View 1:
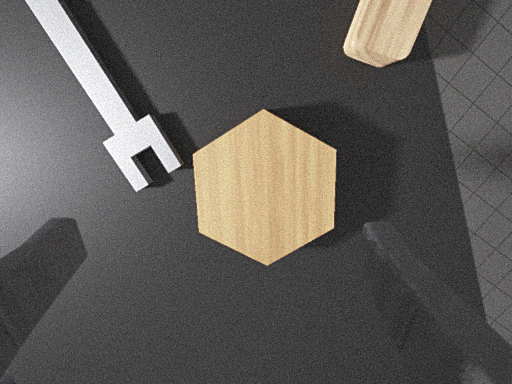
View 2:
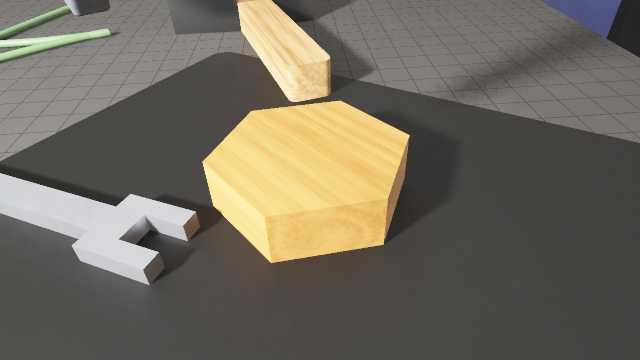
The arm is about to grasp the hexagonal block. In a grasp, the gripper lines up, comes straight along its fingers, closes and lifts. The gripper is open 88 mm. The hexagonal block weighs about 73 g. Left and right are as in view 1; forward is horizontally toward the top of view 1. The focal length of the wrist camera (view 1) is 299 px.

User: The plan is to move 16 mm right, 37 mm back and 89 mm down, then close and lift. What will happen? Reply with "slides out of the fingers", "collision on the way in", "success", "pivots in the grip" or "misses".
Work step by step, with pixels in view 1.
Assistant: Open fingertips: [193, 238] and [331, 240]
Their height above the table: 7 mm
Way in: clear.
The fingers overlap it by 19 mm from their tips.
They meet a corner or a slope.
That's too steep for friction to hold.
Answer: slides out of the fingers

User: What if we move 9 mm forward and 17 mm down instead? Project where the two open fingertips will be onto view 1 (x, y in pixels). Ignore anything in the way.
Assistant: [105, 196] and [345, 200]

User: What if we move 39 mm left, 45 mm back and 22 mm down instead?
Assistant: [33, 315] and [241, 318]

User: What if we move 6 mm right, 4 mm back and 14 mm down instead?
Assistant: [121, 233] and [361, 236]

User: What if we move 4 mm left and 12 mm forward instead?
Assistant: [64, 201] and [349, 205]

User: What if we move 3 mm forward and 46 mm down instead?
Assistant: [136, 193] and [326, 196]

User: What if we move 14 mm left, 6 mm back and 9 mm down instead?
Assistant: [60, 243] and [310, 246]

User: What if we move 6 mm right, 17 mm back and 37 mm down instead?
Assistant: [147, 240] and [342, 243]
